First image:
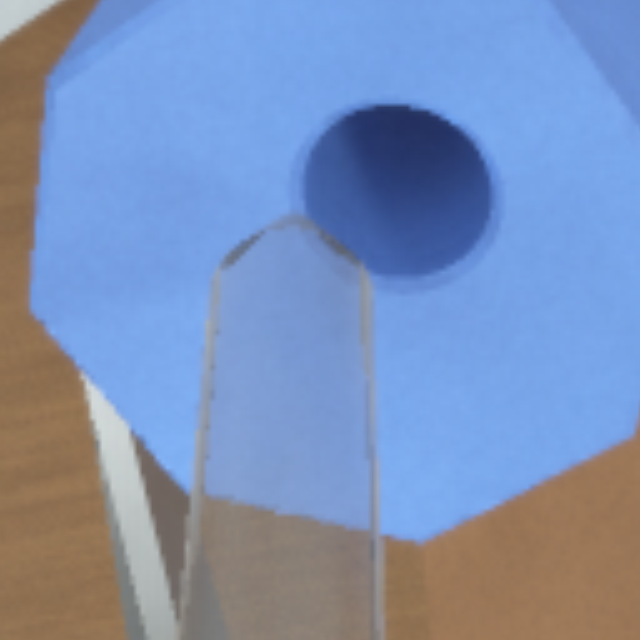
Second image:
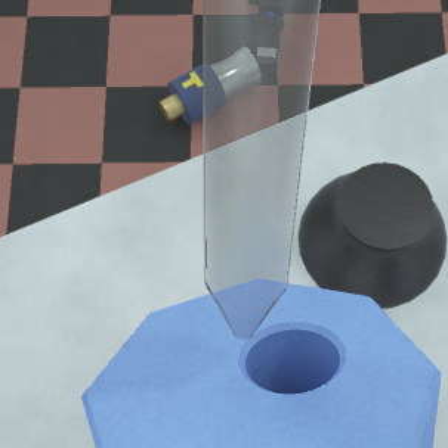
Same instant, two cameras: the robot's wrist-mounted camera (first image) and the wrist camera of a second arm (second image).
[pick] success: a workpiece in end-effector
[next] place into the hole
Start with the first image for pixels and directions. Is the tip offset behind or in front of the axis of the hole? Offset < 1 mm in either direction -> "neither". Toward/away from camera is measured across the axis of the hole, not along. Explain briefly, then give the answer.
The first image: tip at (292, 230), hole at (394, 198)
The second image: tip at (243, 332), hole at (291, 355)
Let g be the gap along the axis, d the offset away from the first image's camera, and s the offset to the right in the first image
s ≈ -6.6 mm
In the first image it looks 4.7 mm out along the axis: 0.46 g + 0.89 d + 0.04 s = 4.7
In the second image it looks 4.2 mm out along the axis: 0.74 g - 0.56 d - 0.37 s = 4.2
Solving: g = 4.7 mm, d = 3.1 mm
So: Behind

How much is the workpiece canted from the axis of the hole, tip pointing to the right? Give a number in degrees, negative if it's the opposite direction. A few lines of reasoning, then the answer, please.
Tip at (292, 230)
30 mm back along its center line: (286, 448)
If it were straight, that would be at (210, 434)
The difference has a component of 75.9 px to the right
At about 15.19 px/mm, that's 75.9 / 15.19 = 5.0 mm
Its rear end leans asin(5.0 / 30) = 10° that way, so its tip points to the left
So: -10

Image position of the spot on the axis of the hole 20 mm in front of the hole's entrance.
(354, 322)

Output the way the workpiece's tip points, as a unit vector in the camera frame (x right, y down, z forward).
[0.06, -0.56, 0.83]

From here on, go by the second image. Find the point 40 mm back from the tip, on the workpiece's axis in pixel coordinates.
(257, 75)

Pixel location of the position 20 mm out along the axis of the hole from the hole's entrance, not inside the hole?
(282, 248)

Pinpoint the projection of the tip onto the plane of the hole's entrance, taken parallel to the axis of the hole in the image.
(246, 355)

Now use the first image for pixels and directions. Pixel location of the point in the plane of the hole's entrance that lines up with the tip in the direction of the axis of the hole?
(303, 203)
